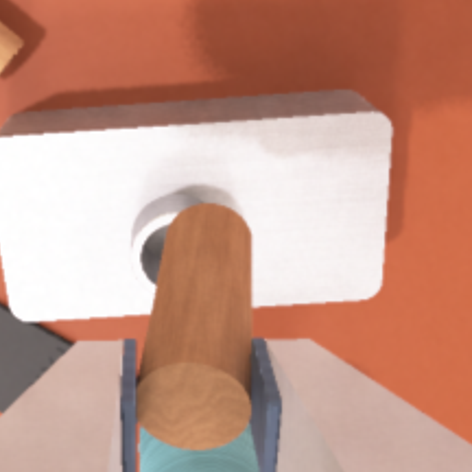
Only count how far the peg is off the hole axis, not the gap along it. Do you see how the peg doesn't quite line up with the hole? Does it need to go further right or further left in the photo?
It needs to go further left.
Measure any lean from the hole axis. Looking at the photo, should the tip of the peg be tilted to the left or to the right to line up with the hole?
To the left.
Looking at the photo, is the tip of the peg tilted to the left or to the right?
To the right.
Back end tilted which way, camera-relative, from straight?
Away from the camera.
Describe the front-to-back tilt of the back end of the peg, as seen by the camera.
Leaning away from the camera
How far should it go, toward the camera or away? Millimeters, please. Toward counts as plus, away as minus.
-19 mm
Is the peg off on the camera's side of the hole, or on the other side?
the camera's side
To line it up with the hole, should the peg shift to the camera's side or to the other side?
the other side
